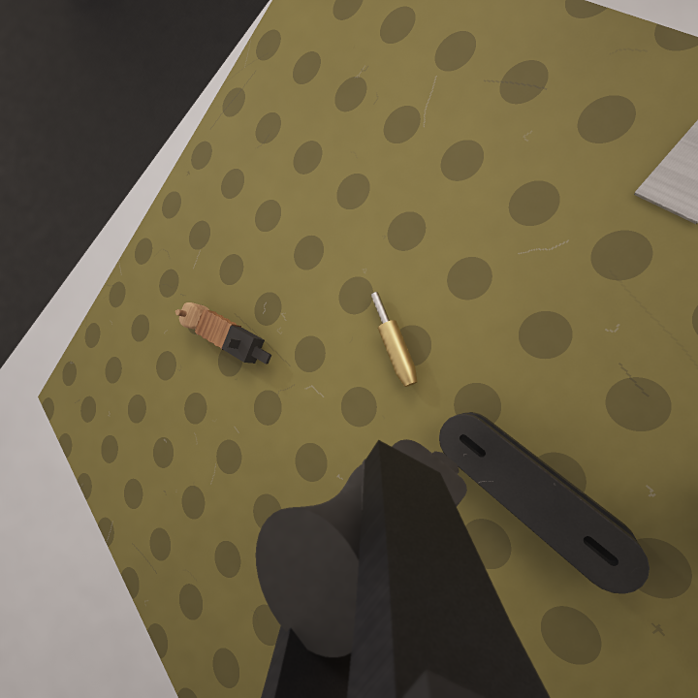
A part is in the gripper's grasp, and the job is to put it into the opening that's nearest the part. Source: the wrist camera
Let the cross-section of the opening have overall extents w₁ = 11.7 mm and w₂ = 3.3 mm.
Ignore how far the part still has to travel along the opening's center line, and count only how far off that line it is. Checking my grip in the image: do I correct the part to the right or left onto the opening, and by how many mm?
Right, 4 mm

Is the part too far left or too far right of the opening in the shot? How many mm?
Left, 4 mm

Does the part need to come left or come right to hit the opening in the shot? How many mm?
Right, 4 mm

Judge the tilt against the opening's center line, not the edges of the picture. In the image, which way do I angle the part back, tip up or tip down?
Tip down

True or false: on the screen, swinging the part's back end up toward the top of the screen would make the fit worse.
False

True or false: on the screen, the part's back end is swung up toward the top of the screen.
False

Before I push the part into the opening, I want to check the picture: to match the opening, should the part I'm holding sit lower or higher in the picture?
higher

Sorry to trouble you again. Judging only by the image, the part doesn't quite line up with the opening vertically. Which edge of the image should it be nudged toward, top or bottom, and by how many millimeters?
Top, 2 mm

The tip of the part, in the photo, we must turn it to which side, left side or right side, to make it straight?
left

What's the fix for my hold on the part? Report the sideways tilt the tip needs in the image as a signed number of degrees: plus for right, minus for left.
-6°

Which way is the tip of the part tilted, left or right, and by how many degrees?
Right, 6 degrees
